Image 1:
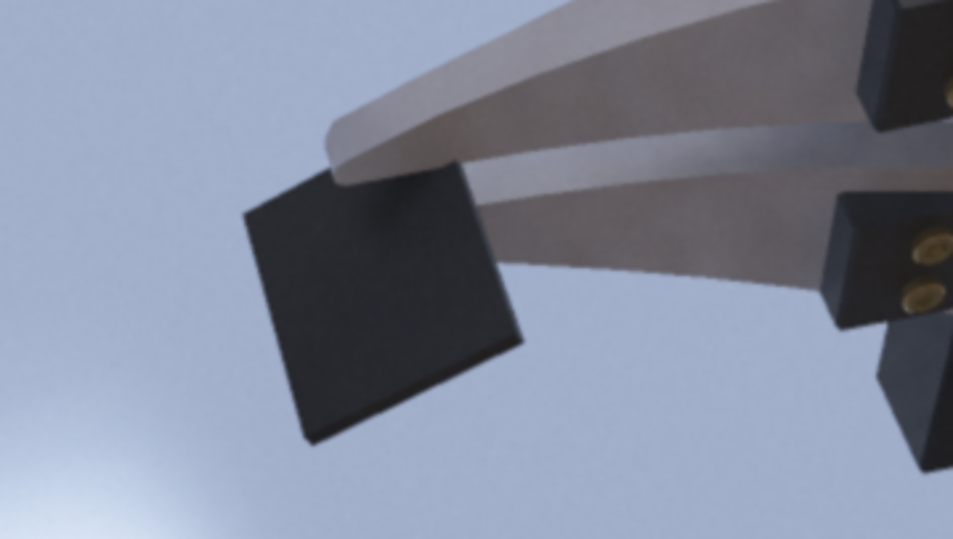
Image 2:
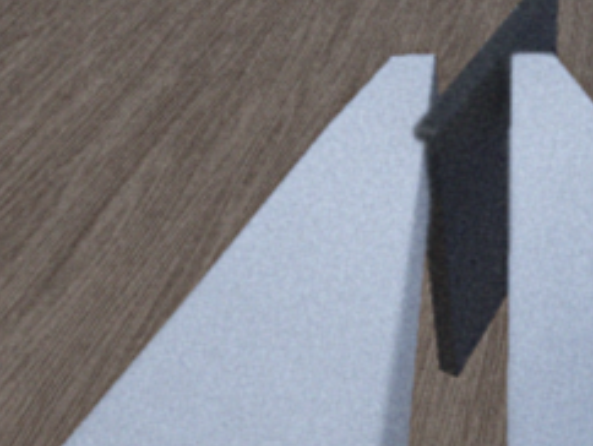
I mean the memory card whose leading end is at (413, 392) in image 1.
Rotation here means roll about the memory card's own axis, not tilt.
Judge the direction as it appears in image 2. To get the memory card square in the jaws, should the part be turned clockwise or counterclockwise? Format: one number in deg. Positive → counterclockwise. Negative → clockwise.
25

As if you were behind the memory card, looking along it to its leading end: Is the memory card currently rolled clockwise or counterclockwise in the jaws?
clockwise

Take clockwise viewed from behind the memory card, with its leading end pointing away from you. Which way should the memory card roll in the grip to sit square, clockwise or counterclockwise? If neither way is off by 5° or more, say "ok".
counterclockwise

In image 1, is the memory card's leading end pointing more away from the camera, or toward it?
toward

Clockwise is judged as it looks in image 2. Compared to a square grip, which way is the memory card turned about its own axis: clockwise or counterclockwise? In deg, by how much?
clockwise, 25°
